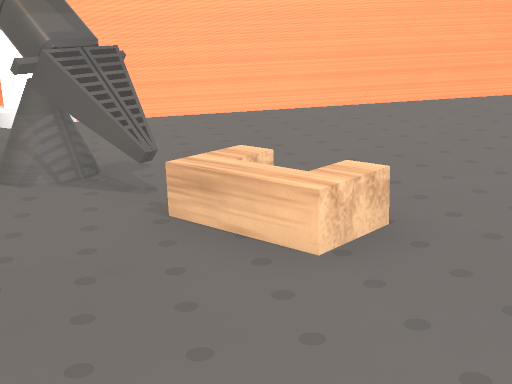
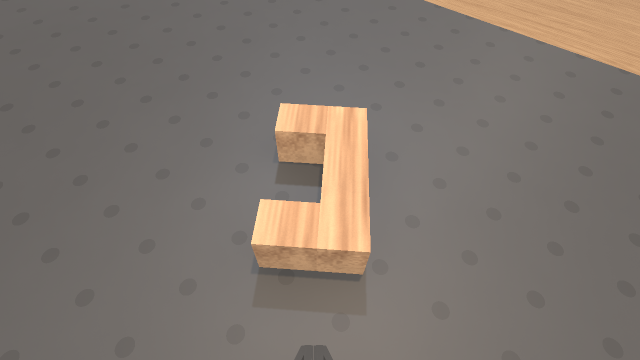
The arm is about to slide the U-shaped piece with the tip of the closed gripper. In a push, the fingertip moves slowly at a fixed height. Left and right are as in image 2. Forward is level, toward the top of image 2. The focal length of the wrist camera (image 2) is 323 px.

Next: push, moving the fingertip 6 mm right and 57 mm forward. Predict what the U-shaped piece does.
It slides along with almost no turn.
